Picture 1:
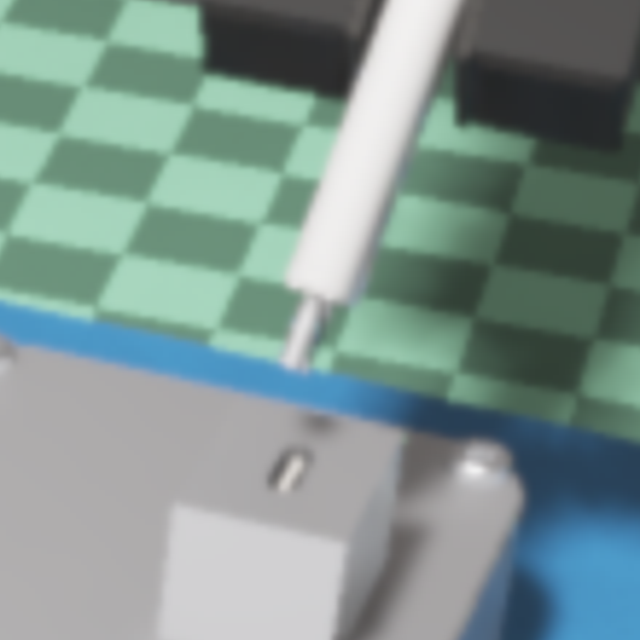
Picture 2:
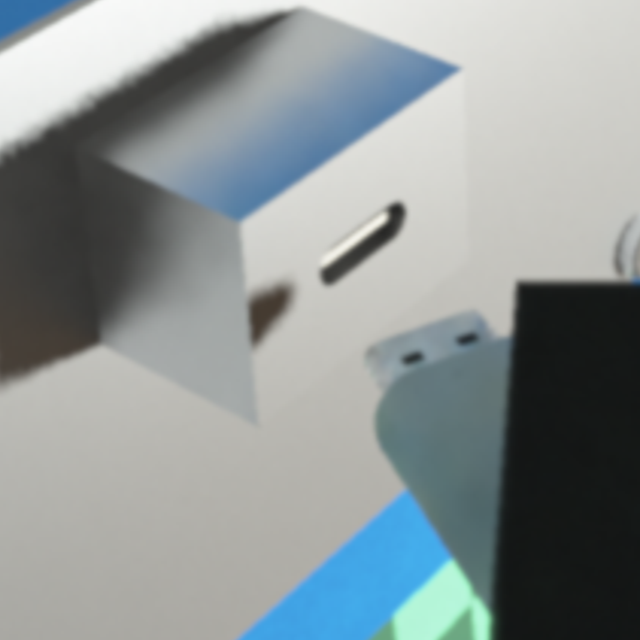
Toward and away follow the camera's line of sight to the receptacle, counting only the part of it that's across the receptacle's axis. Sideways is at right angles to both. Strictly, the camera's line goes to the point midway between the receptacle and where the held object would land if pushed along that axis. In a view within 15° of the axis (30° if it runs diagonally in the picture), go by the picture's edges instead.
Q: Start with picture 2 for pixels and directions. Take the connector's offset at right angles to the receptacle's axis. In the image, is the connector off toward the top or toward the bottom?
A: Bottom
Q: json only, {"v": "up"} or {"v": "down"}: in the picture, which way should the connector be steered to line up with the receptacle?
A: {"v": "up"}
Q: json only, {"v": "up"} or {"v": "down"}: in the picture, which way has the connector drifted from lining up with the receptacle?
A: {"v": "down"}
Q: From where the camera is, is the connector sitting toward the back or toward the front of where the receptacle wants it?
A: front
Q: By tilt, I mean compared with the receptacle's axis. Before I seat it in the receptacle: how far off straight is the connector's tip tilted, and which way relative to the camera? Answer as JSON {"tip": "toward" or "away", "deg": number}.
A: {"tip": "away", "deg": 27}
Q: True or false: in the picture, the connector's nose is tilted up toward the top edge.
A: True
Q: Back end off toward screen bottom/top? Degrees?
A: Toward screen bottom, 15°
